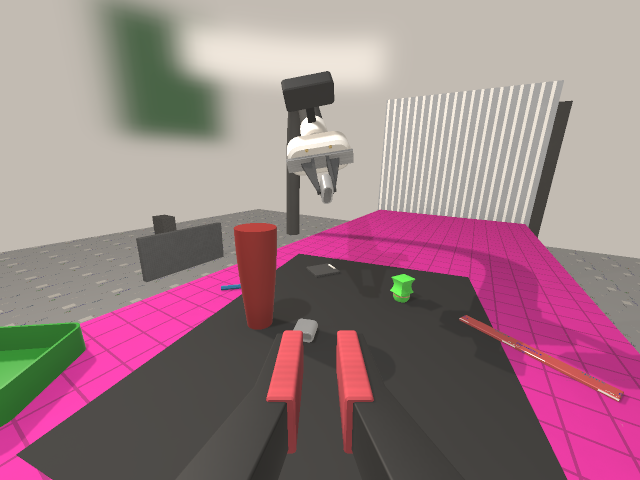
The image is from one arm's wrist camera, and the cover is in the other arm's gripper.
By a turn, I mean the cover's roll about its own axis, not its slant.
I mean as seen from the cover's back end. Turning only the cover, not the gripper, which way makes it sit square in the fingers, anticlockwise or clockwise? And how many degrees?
12° clockwise

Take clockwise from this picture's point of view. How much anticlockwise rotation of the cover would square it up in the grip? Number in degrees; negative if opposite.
12

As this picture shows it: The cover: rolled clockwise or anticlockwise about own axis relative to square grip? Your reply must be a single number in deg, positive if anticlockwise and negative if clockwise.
-12

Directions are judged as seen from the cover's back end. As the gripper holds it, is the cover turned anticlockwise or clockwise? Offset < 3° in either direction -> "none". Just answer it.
Anticlockwise
